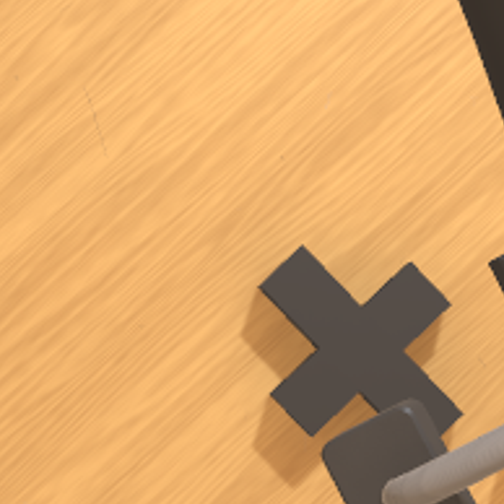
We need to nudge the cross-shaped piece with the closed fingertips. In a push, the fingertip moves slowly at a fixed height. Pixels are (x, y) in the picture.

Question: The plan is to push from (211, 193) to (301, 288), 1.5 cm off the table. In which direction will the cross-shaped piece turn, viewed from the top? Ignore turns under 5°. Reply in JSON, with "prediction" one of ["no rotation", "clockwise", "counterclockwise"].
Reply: {"prediction": "no rotation"}
